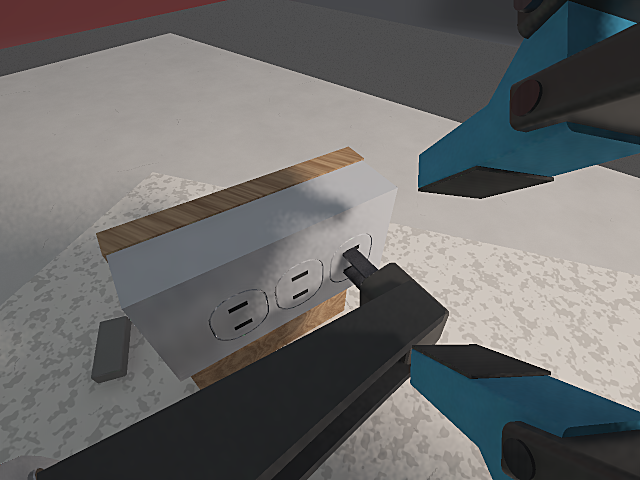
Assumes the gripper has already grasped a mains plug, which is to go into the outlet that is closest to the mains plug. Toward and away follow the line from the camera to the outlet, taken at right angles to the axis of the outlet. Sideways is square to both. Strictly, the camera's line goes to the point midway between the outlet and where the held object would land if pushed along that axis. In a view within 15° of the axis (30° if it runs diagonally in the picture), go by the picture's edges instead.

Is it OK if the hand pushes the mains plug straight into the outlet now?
No. Tilt the mains plug's back end 2.3° to the far side, pivoting on its tip. Roll it 6.1° clockwise, as seen from its back end. Shift the mains plug 1.1 mm right and 1.8 mm to the far side. Then slide it straight in.
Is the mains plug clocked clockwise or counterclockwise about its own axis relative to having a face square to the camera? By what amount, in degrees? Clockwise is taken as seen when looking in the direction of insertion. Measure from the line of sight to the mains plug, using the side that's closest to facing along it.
Clockwise, 24.4°
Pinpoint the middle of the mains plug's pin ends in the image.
(348, 260)
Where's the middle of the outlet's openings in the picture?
(351, 259)
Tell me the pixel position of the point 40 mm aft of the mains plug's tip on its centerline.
(413, 326)
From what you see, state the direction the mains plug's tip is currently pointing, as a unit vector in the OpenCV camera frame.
[-0.56, -0.59, 0.58]
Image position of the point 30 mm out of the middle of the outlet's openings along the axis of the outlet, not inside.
(396, 308)
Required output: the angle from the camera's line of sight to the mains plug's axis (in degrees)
58.9°
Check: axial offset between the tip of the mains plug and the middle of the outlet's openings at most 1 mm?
Yes
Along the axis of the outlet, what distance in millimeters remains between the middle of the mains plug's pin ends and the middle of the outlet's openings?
0.5 mm
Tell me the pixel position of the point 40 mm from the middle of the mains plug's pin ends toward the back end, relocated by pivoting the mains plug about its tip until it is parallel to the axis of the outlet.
(412, 329)
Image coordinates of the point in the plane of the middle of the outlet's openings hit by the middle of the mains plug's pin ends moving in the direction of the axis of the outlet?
(347, 259)
